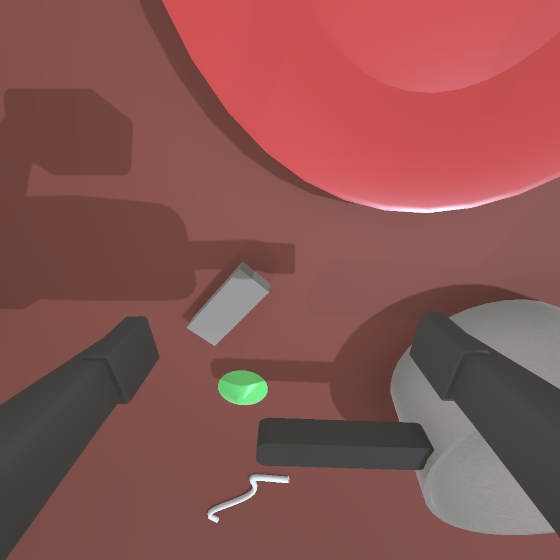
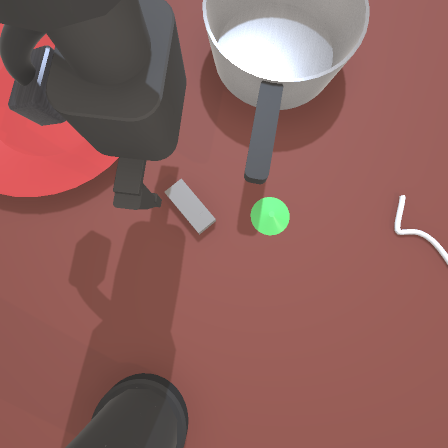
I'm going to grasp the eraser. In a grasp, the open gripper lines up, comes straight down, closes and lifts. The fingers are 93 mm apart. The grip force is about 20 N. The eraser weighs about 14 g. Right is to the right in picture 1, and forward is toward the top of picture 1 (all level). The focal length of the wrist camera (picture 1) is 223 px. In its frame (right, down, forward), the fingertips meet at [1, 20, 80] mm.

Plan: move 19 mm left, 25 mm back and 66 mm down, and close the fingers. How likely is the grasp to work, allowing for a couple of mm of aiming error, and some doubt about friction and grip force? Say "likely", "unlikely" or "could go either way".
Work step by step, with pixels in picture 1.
Open fingertips: [184, 302] and [322, 300]
Their height above the table: 5 mm
Way in: clear.
The fingers overlap it by 8 mm from their tips.
Width at the pads: 33 mm
Once gripped, the pads press on it head-on.
Weight: about 14 g
Center of mass: [228, 305], 3 mm horizontally from the middle of where it's gripped
The pads can hold that.
Answer: likely

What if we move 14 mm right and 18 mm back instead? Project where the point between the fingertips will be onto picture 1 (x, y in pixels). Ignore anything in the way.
[318, 372]

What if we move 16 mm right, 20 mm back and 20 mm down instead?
[315, 341]

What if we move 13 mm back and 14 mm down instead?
[282, 338]

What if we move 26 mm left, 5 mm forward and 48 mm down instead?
[234, 272]
